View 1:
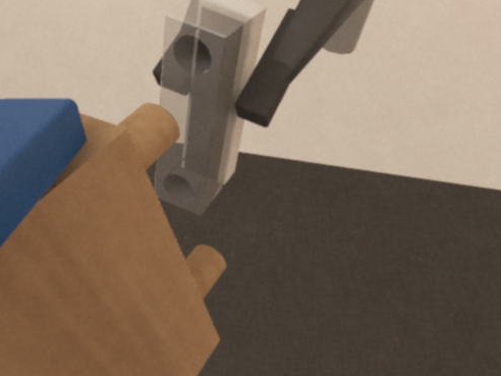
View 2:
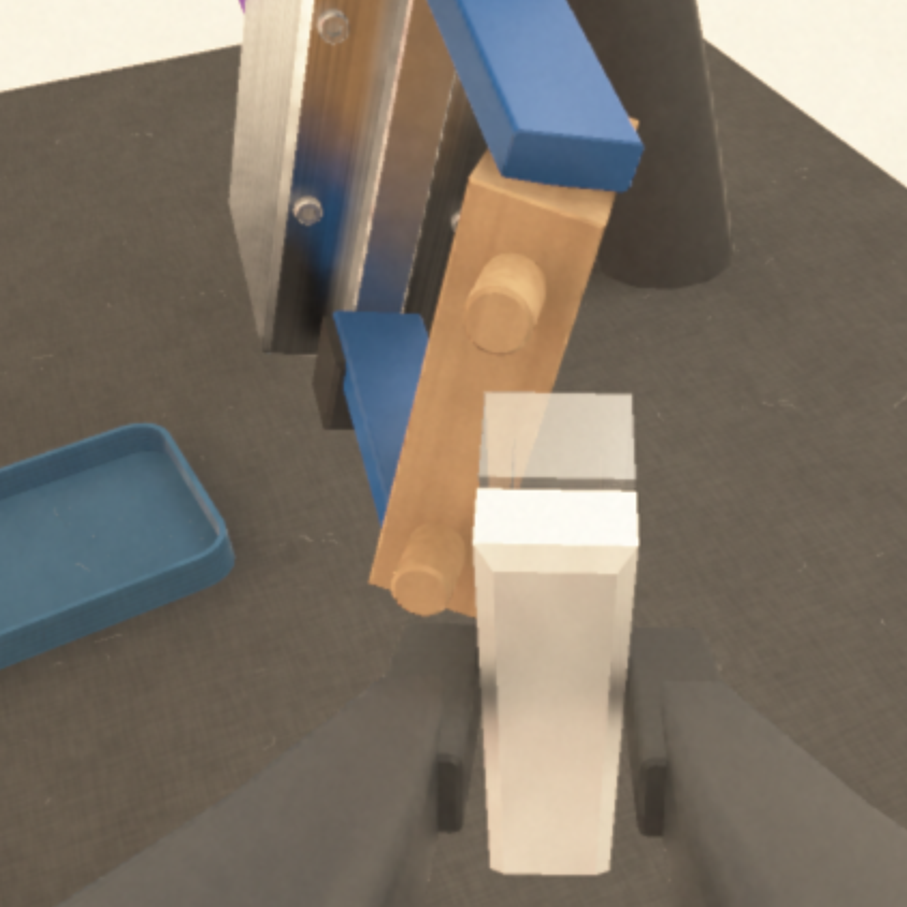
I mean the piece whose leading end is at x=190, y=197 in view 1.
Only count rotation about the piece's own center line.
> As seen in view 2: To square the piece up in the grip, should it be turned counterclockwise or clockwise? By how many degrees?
clockwise, 1°
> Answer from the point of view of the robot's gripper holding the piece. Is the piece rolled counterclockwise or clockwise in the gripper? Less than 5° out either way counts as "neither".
neither
